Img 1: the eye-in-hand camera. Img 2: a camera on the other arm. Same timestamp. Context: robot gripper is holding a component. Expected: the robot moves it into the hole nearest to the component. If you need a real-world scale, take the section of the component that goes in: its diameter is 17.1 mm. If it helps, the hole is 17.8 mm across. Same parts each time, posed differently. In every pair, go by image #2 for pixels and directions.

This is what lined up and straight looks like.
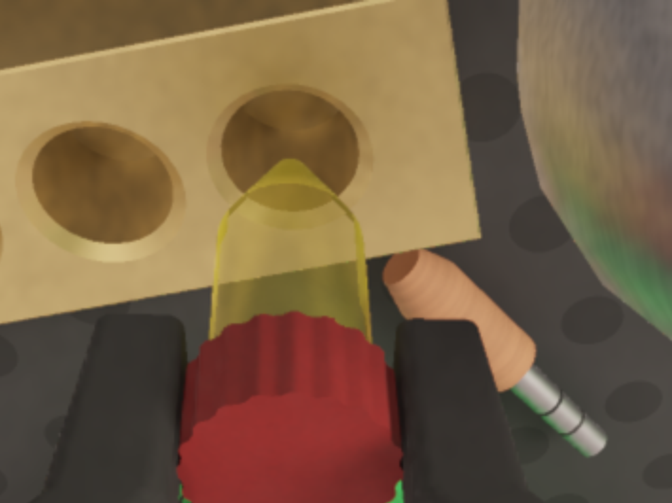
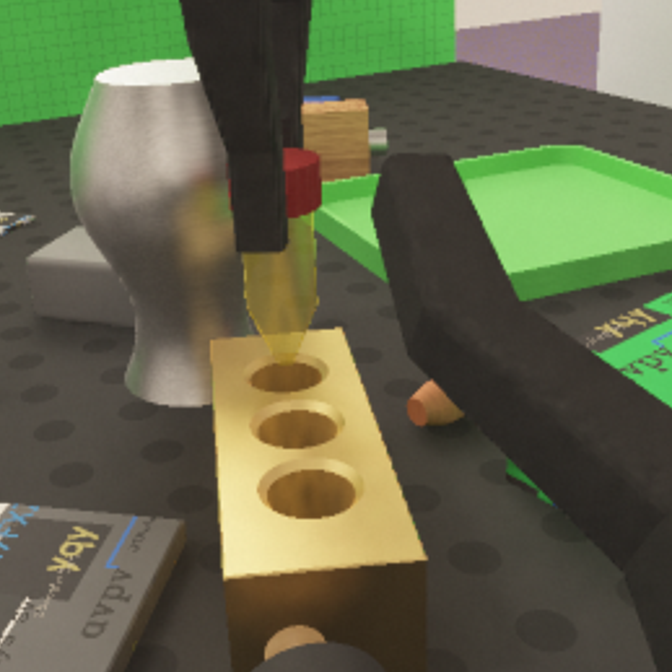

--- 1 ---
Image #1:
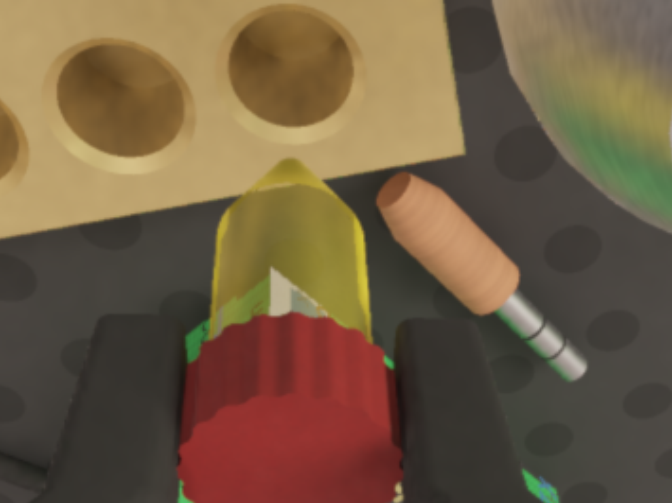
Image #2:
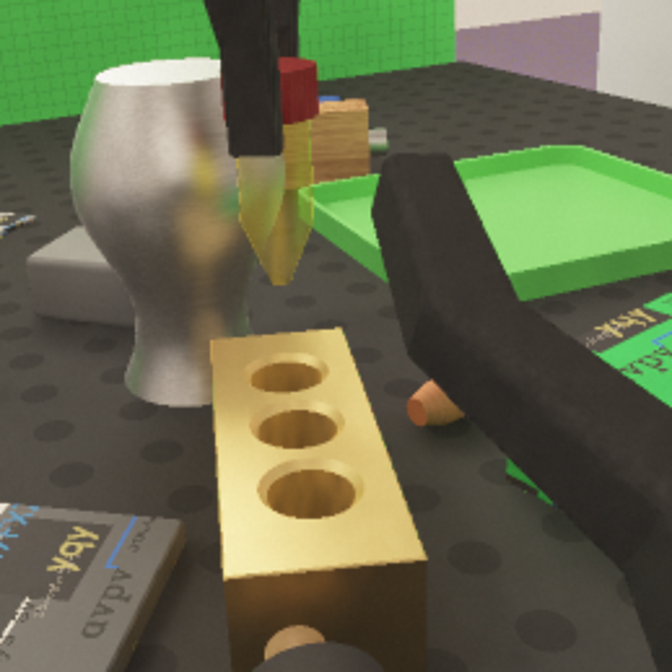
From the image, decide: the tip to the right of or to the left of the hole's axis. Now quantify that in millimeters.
Right, 0.1 mm
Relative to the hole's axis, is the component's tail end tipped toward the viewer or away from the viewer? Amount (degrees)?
0°
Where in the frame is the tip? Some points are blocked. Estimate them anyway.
(281, 282)
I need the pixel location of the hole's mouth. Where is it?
(285, 371)
